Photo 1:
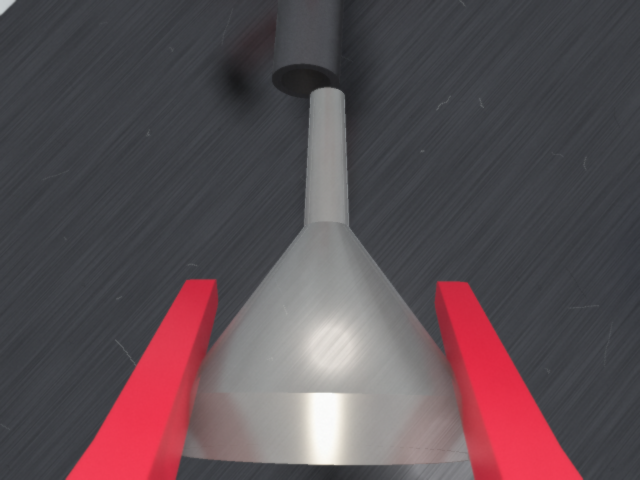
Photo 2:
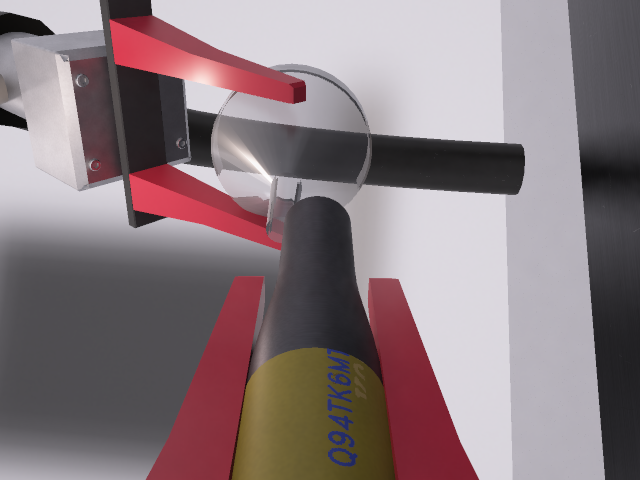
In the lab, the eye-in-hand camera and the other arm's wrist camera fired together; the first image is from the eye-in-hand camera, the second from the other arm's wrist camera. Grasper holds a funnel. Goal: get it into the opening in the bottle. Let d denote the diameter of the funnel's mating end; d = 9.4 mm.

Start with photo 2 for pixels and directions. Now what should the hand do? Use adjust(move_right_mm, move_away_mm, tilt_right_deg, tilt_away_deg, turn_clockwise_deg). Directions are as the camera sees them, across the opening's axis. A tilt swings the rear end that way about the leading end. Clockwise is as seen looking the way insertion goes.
adjust(9.1, -6.2, 0, -3, 0)
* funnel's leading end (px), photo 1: (327, 96)
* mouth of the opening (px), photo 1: (305, 82)
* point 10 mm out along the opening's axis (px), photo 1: (303, 120)
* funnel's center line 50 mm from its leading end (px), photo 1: (325, 325)
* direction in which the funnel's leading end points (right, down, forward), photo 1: [0.01, -0.96, 0.26]
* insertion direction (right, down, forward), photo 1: [0.06, -0.96, 0.26]
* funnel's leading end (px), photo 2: (280, 229)
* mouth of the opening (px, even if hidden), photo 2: (317, 226)
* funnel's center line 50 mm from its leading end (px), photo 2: (289, 164)
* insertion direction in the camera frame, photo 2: [-0.02, 0.48, -0.88]
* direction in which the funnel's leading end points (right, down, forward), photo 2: [-0.02, 0.44, -0.90]
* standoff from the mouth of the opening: 0.0085 m
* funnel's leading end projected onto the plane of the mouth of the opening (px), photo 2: (278, 246)
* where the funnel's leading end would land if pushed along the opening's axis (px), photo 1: (329, 61)
